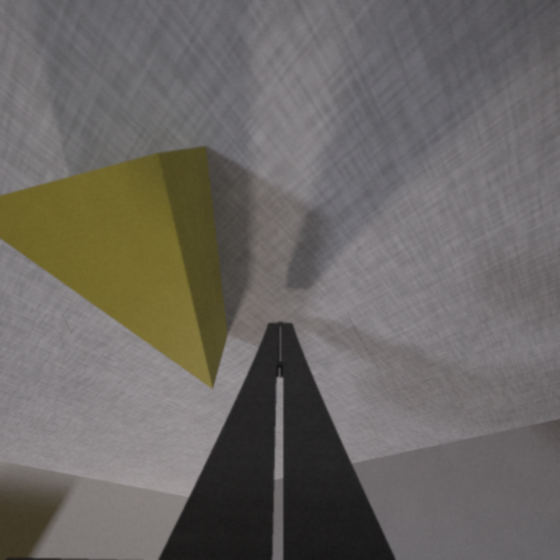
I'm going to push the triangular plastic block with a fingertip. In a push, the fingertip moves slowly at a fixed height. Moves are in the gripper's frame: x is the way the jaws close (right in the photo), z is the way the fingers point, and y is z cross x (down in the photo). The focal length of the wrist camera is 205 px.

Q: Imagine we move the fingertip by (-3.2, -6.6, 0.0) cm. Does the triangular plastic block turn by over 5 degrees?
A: Yes.
